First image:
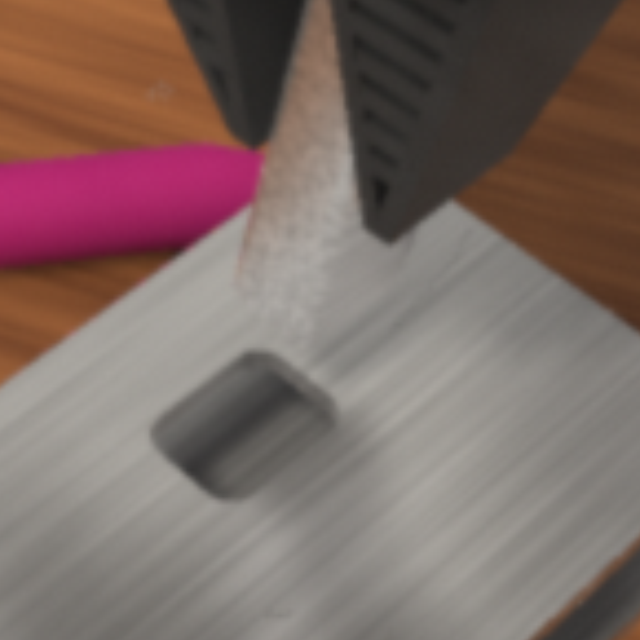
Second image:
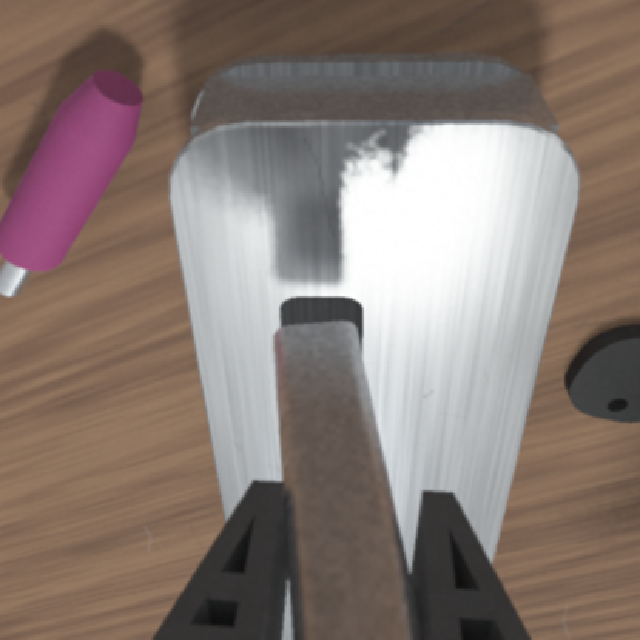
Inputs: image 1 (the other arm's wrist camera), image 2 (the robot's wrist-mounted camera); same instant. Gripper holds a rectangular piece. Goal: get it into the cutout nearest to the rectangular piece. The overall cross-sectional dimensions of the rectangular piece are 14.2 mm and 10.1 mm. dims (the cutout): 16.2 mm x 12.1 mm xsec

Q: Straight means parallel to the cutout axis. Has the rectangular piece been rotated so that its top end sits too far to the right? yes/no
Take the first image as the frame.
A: yes
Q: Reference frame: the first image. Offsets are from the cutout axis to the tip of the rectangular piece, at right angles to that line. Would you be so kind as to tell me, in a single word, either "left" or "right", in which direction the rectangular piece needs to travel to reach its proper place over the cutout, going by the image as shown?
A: left
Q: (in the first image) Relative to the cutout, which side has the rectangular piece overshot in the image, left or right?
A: Right
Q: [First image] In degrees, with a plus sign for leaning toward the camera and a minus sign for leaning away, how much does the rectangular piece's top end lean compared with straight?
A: +3°
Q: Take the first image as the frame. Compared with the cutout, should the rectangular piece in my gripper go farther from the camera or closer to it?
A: It should go closer to the camera.
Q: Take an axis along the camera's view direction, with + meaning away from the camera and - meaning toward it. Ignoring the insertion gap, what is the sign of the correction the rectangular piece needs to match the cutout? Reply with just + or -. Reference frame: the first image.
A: -
